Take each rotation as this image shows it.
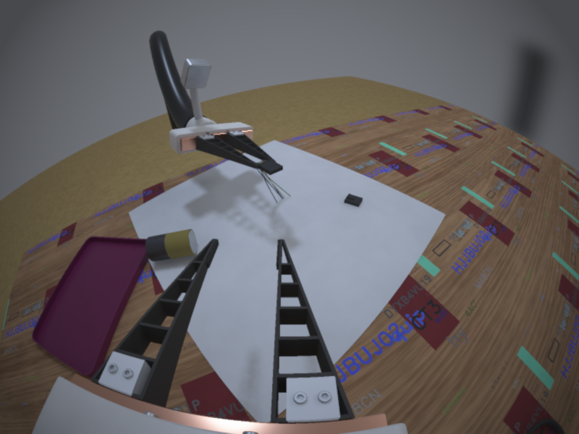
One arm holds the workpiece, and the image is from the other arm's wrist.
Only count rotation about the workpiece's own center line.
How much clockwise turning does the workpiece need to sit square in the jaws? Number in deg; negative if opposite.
11
